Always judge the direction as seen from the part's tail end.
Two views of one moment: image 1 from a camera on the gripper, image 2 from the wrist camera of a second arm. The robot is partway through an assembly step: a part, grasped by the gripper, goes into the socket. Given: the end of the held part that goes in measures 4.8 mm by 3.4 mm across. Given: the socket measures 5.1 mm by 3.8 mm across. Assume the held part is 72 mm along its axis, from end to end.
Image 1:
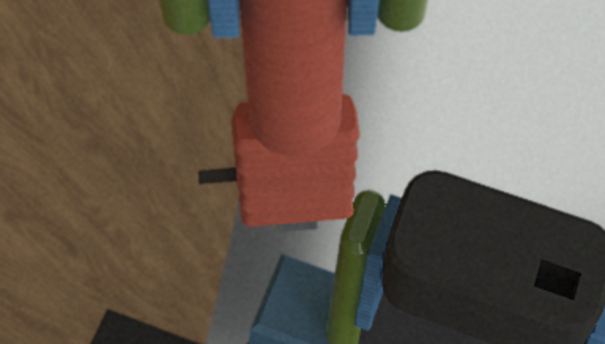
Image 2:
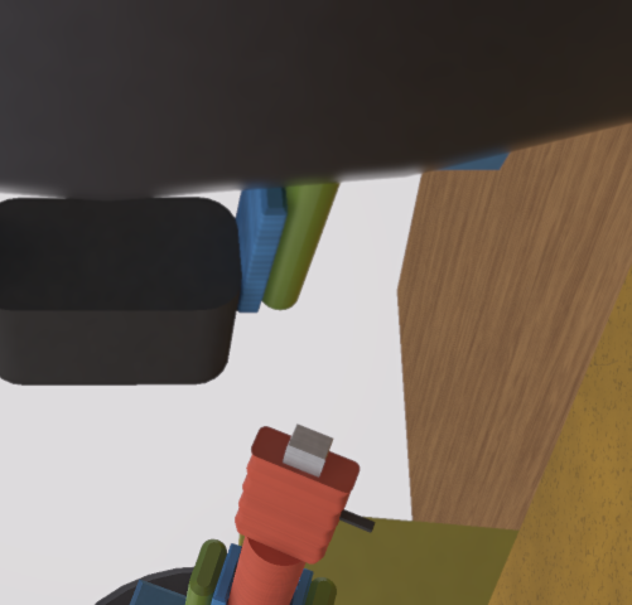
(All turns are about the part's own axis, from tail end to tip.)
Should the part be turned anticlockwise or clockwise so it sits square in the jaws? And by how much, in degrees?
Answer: 4° clockwise
